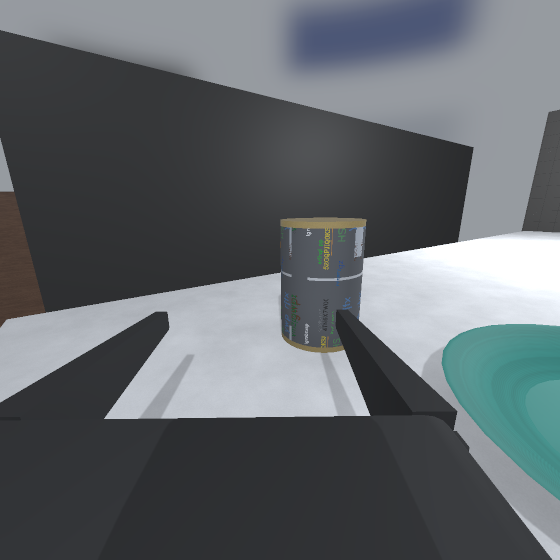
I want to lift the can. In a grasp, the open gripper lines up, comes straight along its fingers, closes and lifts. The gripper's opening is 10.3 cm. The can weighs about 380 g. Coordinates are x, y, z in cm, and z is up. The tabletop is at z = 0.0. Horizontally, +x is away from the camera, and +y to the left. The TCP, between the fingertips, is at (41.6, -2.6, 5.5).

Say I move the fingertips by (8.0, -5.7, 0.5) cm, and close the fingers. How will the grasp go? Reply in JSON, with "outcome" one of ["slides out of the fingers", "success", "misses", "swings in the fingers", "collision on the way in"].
{"outcome": "success"}
